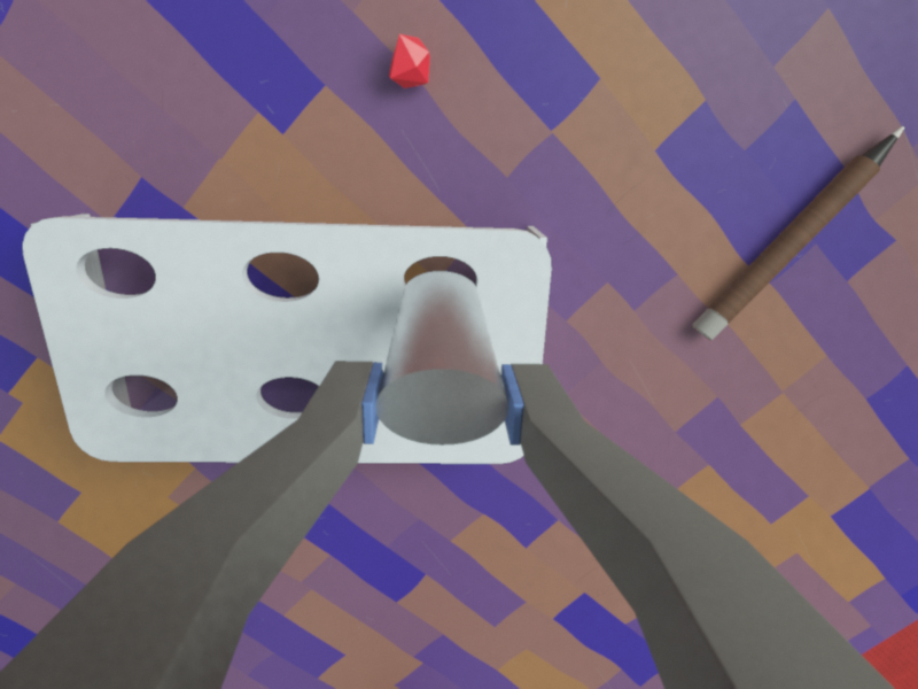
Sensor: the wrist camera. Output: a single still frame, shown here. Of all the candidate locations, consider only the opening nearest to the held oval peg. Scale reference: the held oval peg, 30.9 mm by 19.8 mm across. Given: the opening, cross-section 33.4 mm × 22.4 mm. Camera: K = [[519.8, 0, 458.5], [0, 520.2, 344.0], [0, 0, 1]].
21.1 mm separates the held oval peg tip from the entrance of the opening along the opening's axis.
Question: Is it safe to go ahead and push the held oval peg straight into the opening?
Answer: Yes. It's lined up and straight, so slide it straight in.
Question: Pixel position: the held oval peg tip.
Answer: (440, 295)
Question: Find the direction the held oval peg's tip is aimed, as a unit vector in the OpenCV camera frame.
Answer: [-0.04, -0.36, 0.93]
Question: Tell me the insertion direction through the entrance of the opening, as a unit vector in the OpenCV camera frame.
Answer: [-0.04, -0.36, 0.93]
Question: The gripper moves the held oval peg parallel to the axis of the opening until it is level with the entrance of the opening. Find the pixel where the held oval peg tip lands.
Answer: (440, 282)
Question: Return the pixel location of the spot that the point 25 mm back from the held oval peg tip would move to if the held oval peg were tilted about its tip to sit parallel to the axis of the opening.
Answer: (441, 313)
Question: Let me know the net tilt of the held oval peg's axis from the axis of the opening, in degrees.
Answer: 0
